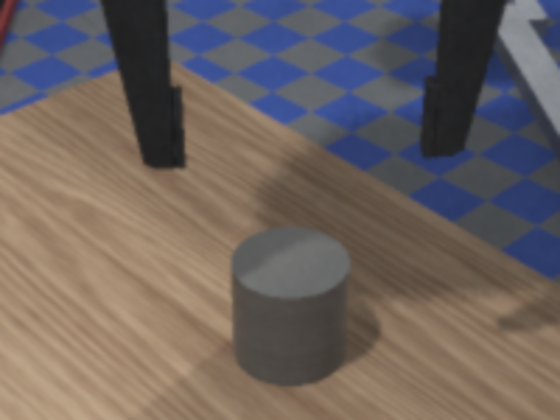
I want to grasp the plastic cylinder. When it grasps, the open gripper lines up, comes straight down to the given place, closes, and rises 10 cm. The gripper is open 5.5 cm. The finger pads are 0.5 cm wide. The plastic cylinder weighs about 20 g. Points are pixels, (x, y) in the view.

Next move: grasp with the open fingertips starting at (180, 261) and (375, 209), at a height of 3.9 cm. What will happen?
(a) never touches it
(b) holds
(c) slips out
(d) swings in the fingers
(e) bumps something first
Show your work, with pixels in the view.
Way in: clear.
Between the pads: nothing. They close 0.9 cm short of it.
Answer: a
